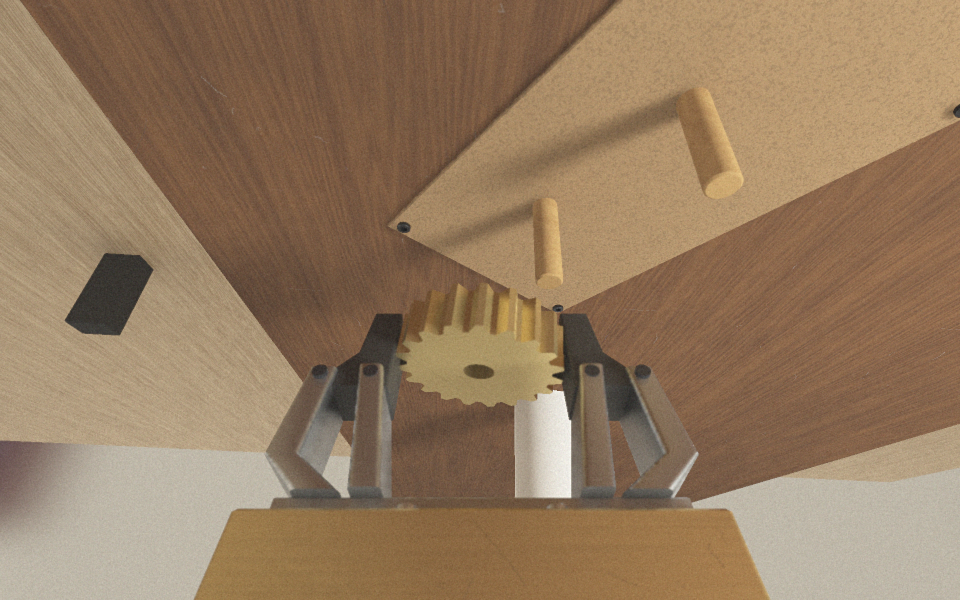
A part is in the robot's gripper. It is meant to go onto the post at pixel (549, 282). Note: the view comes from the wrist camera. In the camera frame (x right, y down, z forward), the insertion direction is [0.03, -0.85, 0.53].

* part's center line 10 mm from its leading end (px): x=480, y=357
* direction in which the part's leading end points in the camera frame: [0.09, -0.80, 0.59]

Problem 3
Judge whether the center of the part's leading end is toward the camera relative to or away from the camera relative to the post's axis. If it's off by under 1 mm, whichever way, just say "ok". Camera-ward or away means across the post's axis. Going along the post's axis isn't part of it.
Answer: away

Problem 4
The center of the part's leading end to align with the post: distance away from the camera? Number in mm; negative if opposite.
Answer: -1.9
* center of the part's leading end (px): x=483, y=332

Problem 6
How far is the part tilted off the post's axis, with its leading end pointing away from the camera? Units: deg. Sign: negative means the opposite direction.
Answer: 5

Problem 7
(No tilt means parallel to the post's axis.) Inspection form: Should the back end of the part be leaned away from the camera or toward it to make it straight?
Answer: The back end should be leaned 5° away from the camera.
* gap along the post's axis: 19.6 mm
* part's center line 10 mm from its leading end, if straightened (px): x=482, y=358
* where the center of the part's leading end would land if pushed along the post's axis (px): x=484, y=286
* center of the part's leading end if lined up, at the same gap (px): x=552, y=329

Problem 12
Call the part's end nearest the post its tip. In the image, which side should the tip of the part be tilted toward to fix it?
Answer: Left

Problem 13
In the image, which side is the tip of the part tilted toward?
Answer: Right
